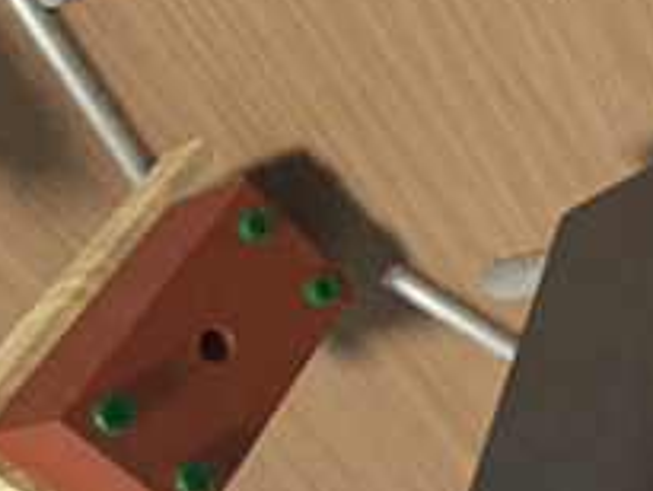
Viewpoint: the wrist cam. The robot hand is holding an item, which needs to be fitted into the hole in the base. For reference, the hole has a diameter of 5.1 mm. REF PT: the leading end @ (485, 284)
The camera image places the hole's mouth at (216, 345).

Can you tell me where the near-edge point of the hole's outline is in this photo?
(200, 349)

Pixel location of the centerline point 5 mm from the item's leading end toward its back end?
(515, 276)

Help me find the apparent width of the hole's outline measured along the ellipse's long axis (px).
35 px

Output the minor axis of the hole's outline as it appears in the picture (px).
31 px

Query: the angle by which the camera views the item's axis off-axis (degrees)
45°

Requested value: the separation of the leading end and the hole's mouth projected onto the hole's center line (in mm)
57.1 mm

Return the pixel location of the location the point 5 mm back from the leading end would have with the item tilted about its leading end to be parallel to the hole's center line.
(515, 277)

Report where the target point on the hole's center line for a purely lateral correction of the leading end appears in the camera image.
(488, 279)

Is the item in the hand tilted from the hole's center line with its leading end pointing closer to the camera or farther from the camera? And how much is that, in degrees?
Closer, 1°
